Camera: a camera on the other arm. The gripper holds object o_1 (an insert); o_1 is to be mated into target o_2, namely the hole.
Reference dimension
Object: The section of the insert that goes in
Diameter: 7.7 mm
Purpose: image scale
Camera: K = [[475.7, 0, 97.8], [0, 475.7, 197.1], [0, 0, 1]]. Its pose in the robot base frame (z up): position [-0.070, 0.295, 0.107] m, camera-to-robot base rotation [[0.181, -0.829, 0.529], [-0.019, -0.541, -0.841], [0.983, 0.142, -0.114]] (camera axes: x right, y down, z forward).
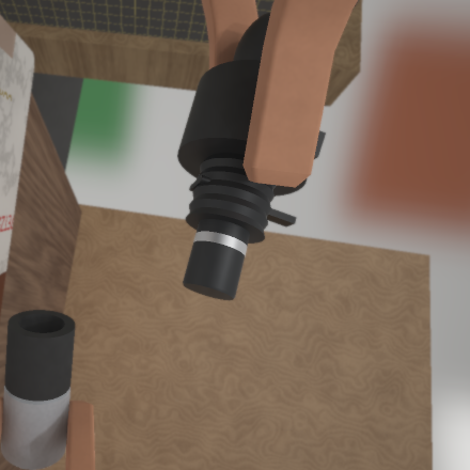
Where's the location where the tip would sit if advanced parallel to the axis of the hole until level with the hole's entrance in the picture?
(198, 366)
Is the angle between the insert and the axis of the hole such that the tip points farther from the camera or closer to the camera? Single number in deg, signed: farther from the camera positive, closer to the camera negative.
-26.7
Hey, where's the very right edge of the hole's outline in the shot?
(64, 325)
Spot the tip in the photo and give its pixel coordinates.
(207, 292)
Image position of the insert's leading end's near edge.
(215, 289)
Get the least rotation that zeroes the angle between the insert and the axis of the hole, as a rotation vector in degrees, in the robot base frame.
[-6, 9, 27]
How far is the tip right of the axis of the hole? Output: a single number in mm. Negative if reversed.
25.6
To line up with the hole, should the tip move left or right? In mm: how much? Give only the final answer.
left, 25.6 mm
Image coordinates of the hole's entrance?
(41, 322)
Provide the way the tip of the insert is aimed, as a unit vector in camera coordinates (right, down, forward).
[-0.31, 0.91, -0.29]
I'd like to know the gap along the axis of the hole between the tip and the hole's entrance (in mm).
11.6 mm
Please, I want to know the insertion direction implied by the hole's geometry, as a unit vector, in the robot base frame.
[-0.75, -0.66, 0.04]
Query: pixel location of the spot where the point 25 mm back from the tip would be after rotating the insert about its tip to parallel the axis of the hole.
(228, 118)
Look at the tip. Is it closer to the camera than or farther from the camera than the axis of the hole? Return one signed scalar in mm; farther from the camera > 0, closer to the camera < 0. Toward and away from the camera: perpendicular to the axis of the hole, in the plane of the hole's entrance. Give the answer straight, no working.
-9.1
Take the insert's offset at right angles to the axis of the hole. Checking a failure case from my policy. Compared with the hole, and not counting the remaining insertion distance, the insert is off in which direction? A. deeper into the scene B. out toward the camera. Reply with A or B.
B
